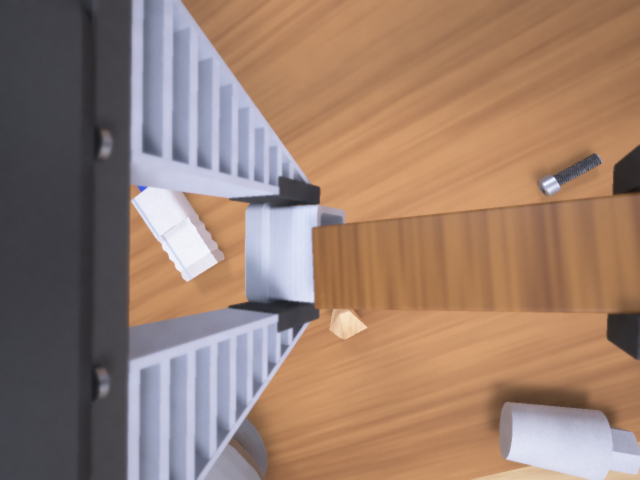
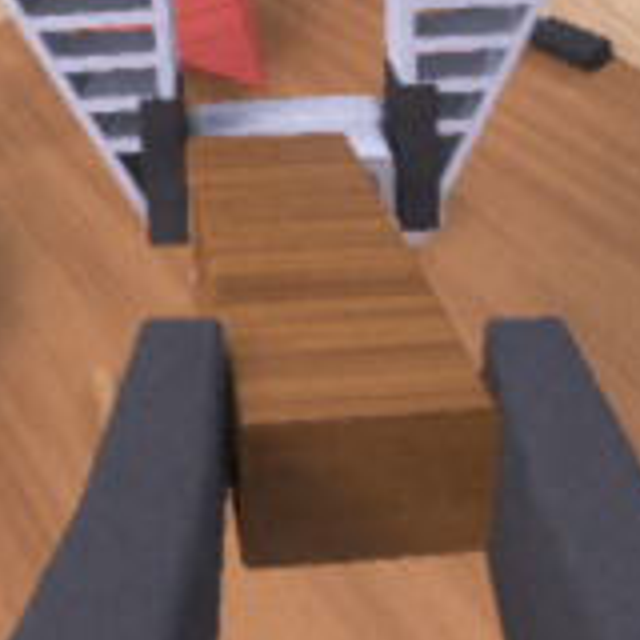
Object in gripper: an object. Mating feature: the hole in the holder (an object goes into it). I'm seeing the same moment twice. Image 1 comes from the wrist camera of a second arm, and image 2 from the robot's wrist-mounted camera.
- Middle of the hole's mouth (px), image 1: (332,253)
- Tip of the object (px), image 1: (325,267)
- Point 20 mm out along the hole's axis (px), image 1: (400,254)
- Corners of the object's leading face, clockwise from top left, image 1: (310,226), (335,230), (338,303), (314,309)
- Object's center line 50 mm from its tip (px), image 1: (538,257)
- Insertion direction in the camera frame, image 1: [-0.89, 0.00, 0.45]
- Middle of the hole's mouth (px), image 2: (296,228)
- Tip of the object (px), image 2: (267,185)
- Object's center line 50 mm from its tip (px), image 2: (322,349)
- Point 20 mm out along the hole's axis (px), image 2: (304,292)
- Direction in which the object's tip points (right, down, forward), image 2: [-0.12, -0.33, 0.94]
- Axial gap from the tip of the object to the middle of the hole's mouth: 1.2 mm
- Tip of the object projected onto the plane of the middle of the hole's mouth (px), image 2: (266,182)
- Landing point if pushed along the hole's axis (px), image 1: (321,267)
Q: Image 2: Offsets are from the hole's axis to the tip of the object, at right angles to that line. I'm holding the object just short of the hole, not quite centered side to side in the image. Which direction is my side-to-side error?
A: Leftward.
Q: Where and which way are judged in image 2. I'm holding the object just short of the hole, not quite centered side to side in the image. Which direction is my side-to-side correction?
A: Rightward.
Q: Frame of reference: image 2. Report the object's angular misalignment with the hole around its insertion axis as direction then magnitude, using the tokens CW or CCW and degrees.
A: CW 3
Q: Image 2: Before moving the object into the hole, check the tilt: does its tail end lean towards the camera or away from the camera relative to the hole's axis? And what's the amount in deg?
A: Towards, 1°
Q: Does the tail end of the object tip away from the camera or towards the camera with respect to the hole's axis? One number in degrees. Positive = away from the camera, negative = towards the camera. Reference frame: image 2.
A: -1
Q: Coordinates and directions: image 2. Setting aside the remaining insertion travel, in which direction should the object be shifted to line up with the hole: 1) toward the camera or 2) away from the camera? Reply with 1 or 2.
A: 2
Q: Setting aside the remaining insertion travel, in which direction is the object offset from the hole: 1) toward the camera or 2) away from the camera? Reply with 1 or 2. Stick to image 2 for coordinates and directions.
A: 1
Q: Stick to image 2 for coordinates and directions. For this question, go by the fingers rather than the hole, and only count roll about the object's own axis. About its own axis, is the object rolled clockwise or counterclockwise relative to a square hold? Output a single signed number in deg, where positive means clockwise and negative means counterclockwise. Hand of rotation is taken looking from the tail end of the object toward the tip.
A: 0
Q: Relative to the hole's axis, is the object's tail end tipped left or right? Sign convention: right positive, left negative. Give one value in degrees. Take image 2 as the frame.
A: 5
